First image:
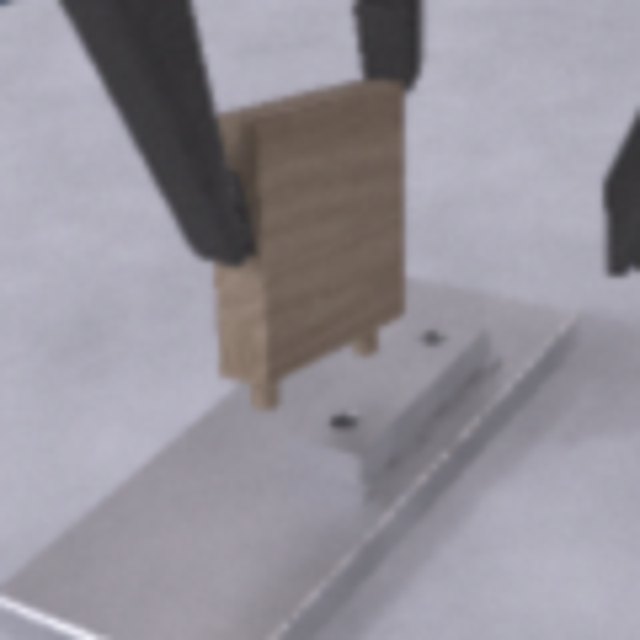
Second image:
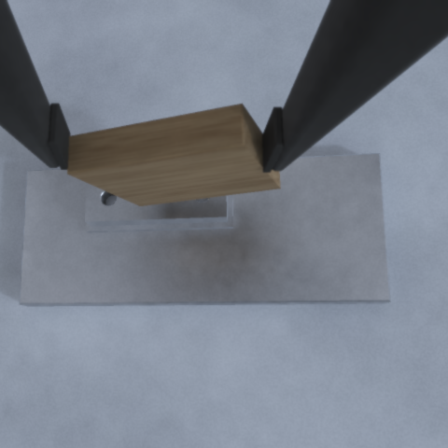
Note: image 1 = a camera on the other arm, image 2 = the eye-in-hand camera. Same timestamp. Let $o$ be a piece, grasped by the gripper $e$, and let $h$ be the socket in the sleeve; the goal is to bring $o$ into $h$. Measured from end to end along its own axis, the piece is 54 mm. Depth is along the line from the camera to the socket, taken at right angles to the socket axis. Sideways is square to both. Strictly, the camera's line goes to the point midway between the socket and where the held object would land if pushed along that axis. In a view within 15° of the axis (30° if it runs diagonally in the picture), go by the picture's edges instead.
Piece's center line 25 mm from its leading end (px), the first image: (315, 253)
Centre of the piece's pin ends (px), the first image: (318, 378)
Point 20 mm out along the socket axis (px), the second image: (143, 179)
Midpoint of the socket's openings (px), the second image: (154, 196)
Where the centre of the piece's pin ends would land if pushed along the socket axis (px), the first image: (324, 432)
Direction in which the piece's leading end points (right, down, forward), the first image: [0.03, 0.92, 0.40]
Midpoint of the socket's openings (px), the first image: (390, 378)
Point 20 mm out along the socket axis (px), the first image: (383, 294)
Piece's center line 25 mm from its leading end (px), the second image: (187, 168)

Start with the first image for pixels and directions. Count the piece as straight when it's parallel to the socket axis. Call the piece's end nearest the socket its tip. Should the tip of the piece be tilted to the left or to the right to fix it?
The tip should be tilted to the right.

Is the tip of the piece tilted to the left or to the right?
The tip is tilted to the left.
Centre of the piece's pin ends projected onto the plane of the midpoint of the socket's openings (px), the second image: (215, 197)
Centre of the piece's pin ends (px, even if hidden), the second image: (212, 187)

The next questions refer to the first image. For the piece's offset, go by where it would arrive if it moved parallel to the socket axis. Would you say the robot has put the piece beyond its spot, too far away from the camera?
No

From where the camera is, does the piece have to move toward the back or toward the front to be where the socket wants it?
back

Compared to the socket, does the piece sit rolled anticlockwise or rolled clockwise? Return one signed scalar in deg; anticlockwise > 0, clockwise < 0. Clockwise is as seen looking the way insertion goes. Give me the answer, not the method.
2

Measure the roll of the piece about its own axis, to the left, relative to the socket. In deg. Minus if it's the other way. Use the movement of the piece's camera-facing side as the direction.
-2

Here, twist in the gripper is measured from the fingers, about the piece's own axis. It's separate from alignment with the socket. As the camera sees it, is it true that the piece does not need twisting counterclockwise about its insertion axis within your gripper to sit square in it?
Yes

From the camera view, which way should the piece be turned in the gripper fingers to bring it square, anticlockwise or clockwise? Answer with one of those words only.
clockwise

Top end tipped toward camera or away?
away

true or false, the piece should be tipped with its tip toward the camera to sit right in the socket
false
